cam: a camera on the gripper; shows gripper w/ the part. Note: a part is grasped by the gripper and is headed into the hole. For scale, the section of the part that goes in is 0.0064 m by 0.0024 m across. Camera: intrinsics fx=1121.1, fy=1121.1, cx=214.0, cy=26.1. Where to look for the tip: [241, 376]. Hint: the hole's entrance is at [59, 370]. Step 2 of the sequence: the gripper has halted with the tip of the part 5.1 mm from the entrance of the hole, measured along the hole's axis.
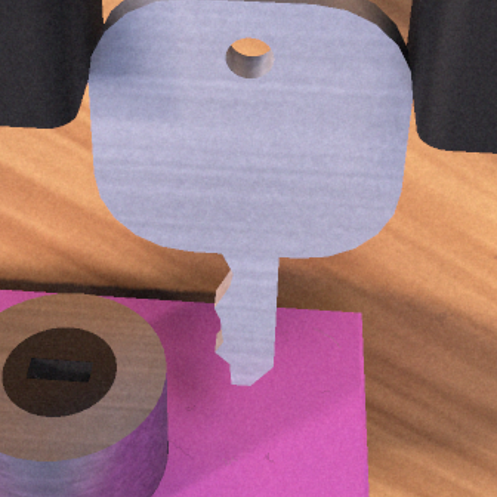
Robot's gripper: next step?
Move the part 19.1 mm to the left and 6.6 mm away from the viewer. Then push it straight in.
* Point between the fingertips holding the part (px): [250, 78]
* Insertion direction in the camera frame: [-0.01, 0.85, 0.52]
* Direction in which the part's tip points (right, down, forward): [-0.01, 0.85, 0.53]
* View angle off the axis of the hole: 42°
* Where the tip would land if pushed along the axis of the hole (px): [240, 409]
